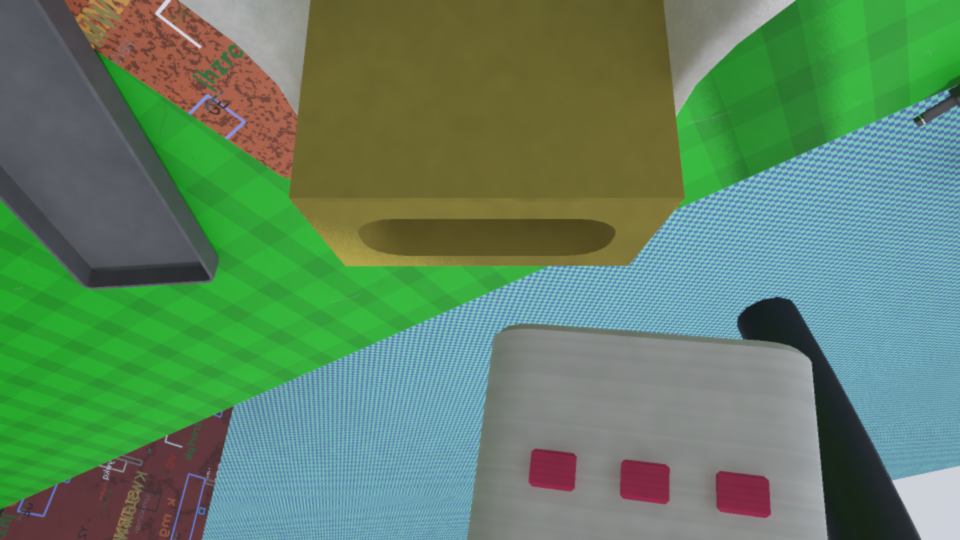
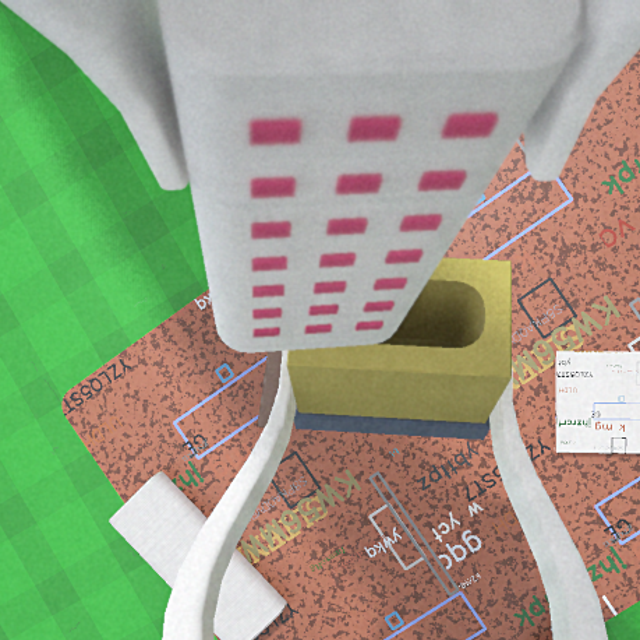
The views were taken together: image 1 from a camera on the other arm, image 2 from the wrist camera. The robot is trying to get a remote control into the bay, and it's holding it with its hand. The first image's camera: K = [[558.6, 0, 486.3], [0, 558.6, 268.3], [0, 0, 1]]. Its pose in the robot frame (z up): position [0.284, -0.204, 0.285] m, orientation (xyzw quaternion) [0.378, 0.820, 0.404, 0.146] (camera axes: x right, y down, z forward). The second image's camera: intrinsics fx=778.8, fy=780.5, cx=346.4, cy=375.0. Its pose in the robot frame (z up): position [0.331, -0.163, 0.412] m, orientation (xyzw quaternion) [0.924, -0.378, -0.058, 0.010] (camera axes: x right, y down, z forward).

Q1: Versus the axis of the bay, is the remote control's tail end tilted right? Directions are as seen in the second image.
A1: Yes
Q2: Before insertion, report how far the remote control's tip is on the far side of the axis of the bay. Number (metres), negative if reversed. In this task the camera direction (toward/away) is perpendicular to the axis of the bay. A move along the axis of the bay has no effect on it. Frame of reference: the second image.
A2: -0.0083
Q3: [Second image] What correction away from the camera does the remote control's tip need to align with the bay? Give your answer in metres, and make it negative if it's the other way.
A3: 0.0083
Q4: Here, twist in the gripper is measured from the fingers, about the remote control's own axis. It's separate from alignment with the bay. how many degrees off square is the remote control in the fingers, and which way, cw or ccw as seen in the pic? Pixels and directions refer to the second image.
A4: 5° ccw
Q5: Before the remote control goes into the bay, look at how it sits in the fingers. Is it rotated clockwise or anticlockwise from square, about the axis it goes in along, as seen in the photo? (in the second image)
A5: It's rotated anticlockwise from square.
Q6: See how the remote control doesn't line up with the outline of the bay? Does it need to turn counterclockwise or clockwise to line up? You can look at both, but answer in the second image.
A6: clockwise
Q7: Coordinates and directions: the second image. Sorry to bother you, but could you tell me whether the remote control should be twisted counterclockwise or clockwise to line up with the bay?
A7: Clockwise
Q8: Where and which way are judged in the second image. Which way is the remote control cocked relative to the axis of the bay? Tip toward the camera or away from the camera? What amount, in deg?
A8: 6 degrees away
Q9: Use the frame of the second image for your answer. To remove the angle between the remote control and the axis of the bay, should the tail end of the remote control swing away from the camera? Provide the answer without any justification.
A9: Yes
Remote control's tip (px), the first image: (641,348)
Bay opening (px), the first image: (486,239)
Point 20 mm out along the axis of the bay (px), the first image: (486,367)
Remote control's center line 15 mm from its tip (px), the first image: (638,467)
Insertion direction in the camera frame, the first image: [0.00, -0.96, 0.29]
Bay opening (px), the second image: (401,311)
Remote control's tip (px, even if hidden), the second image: (308,311)
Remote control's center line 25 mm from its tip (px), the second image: (317,270)
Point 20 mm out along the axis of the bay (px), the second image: (406,273)
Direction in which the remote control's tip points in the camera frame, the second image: [-0.11, 0.22, 0.97]
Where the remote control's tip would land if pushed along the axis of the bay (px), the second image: (312,343)
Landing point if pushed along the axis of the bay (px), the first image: (630,216)
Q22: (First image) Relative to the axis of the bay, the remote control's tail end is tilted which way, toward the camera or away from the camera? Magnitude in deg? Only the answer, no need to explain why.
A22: 7 degrees toward
